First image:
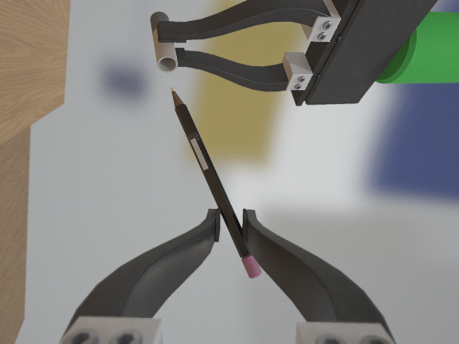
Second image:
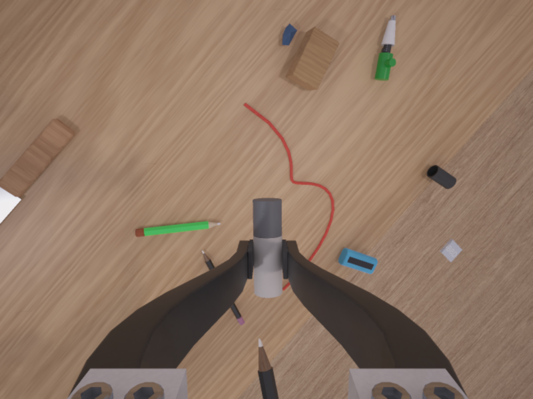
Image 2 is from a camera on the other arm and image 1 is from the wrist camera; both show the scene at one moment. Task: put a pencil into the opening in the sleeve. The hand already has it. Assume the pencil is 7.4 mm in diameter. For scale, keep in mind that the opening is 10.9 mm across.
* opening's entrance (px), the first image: (167, 64)
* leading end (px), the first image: (171, 86)
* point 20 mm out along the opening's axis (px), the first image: (171, 87)
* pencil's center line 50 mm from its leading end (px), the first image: (204, 160)
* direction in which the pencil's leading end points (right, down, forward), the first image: [-0.41, -0.89, 0.18]
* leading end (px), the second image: (259, 338)
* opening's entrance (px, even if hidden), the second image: (268, 292)
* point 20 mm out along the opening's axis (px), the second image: (268, 331)
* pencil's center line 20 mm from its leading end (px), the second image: (267, 381)
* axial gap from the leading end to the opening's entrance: 23.8 mm
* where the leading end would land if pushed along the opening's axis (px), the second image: (258, 291)
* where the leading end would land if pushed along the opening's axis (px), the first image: (166, 58)
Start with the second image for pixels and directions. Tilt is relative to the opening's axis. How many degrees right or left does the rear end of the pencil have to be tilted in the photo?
11° left.
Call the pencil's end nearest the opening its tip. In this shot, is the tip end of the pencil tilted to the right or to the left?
It's tilted to the left.
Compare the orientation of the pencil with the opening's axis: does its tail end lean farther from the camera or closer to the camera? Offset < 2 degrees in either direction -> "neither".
closer
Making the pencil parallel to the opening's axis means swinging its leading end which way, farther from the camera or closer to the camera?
closer
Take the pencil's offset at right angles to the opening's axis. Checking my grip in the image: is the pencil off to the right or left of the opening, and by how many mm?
Left, 4.6 mm
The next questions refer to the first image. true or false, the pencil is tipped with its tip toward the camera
true
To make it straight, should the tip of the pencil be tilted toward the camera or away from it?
The tip should be tilted 13° away from the camera.
